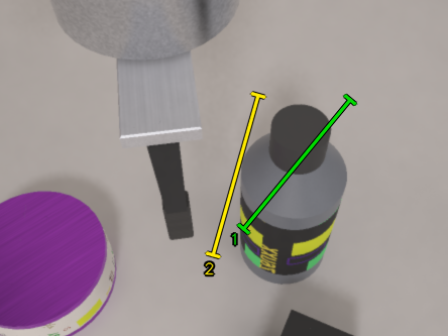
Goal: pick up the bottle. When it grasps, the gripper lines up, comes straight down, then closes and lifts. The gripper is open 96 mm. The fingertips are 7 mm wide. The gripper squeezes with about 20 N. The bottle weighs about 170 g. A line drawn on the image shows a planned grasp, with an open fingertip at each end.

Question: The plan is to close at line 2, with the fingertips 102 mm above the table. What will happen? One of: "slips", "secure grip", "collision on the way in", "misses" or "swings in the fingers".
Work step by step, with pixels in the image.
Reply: Open fingertips: [213, 255] and [258, 95]
Way in: clear.
Between the pads: nothing. They close 7 mm to the side of it.
Answer: misses
